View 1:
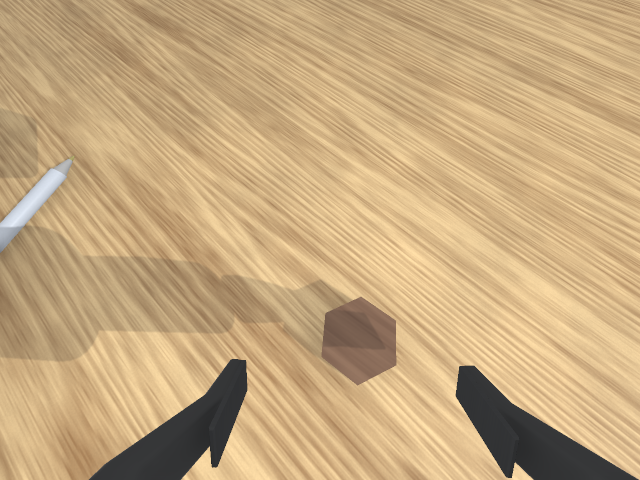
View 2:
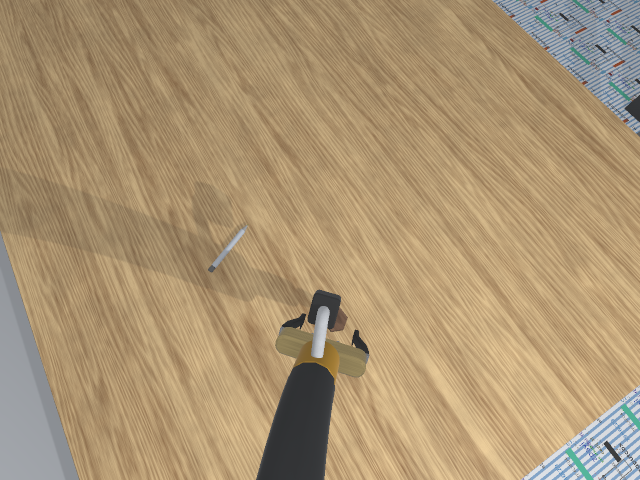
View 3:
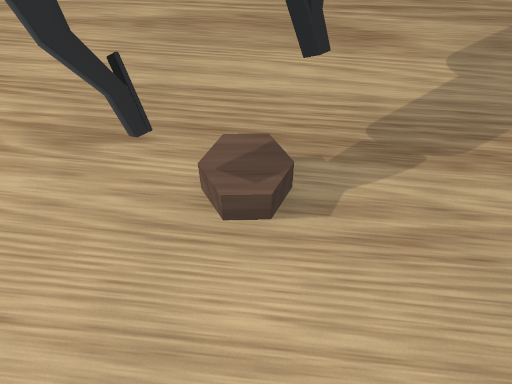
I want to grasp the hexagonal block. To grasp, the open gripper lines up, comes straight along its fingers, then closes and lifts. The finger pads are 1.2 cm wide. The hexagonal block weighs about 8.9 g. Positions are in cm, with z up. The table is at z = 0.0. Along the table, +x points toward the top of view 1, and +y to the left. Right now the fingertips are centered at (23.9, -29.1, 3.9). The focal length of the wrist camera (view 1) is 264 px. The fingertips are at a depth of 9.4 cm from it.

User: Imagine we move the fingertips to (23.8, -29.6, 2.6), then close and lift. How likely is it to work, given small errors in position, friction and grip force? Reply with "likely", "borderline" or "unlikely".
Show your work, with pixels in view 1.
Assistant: Open fingertips: (269, 376) and (457, 382)
Their height above the table: 2.6 cm
Way in: clear.
Between the pads: nothing. They close 0.9 cm short of it.
Answer: unlikely

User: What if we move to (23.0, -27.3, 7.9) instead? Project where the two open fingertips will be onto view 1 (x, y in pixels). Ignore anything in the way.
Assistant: (103, 434) and (470, 446)

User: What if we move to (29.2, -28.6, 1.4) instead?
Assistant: (262, 257) and (405, 260)

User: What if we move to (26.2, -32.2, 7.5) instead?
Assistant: (339, 285) and (625, 291)

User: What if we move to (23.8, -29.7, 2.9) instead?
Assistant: (269, 375) and (461, 381)
